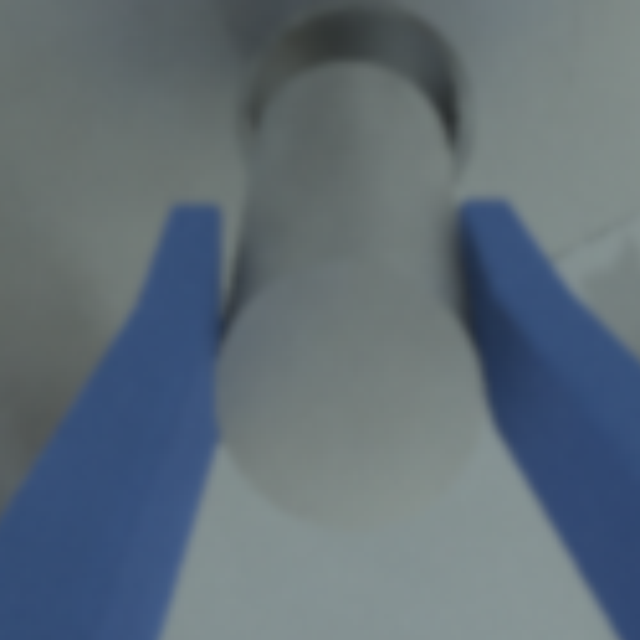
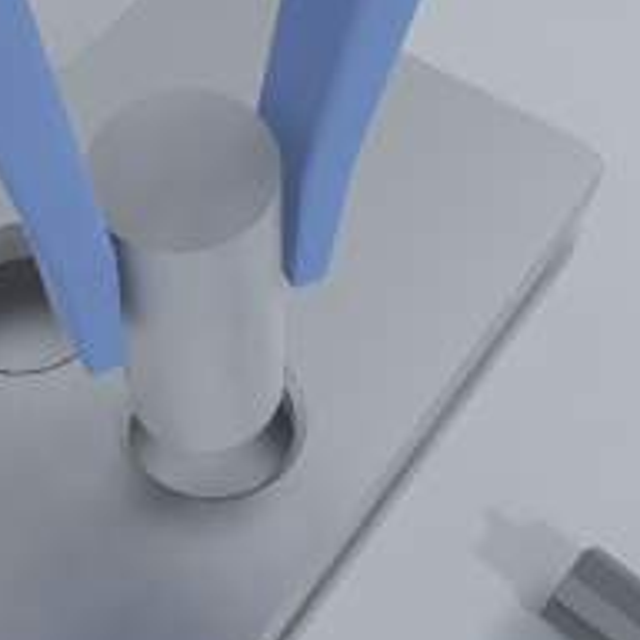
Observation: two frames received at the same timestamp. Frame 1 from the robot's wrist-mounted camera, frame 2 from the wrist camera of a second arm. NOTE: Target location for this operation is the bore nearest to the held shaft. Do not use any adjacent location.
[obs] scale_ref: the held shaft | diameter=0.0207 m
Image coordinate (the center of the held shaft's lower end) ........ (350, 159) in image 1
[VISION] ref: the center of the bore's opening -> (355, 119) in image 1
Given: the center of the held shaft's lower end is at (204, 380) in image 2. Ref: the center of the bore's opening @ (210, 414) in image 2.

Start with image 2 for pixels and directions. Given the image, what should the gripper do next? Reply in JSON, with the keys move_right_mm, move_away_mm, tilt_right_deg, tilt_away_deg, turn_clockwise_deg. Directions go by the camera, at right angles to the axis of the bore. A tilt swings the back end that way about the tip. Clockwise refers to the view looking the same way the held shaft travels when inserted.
{"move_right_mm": 0.8, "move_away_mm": 1.1, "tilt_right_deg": 3, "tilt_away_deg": 4, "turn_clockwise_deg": 0}

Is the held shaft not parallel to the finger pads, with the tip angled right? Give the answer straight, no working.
yes
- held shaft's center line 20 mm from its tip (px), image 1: (349, 238)
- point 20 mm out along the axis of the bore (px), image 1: (369, 182)
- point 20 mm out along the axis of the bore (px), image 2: (211, 338)
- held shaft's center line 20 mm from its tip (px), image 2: (196, 306)
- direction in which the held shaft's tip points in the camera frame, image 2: [0.08, 0.50, 0.86]
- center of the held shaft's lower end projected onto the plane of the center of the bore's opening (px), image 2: (204, 421)
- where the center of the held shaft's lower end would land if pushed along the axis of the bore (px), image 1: (343, 125)
